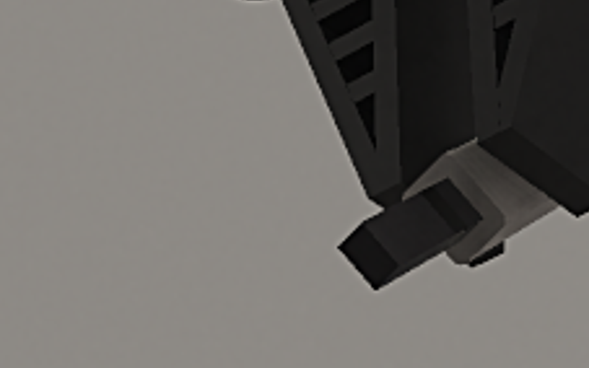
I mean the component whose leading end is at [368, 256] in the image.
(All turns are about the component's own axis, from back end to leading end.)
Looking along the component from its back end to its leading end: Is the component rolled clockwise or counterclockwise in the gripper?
Clockwise
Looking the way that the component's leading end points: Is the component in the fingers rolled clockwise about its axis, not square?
Yes
